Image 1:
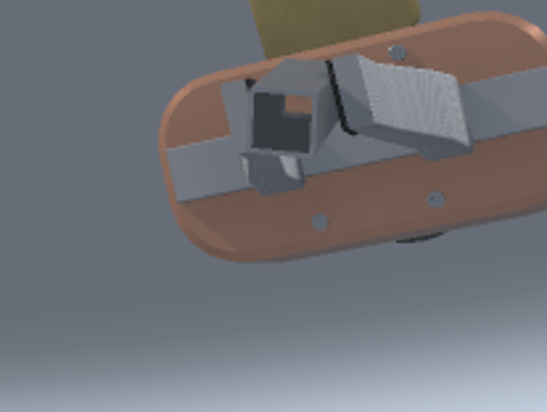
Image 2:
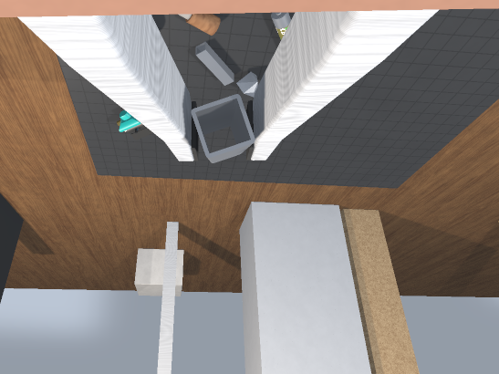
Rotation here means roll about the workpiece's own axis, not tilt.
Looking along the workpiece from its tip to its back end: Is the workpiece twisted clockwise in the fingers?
yes

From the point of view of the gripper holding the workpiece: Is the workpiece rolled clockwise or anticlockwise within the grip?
anticlockwise

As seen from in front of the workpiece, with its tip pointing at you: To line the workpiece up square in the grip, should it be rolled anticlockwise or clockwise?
anticlockwise
